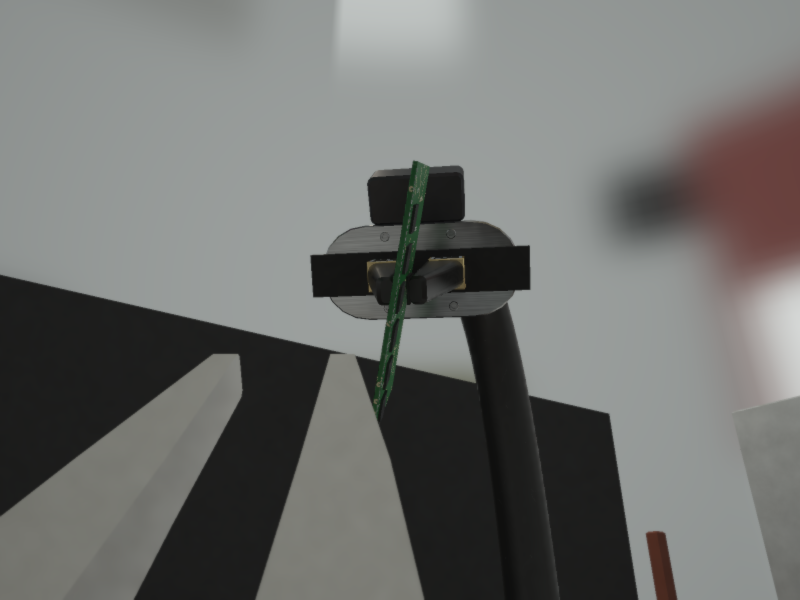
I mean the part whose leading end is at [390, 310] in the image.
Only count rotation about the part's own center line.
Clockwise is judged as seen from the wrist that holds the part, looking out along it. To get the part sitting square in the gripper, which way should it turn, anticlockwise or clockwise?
Clockwise

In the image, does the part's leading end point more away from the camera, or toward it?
Toward
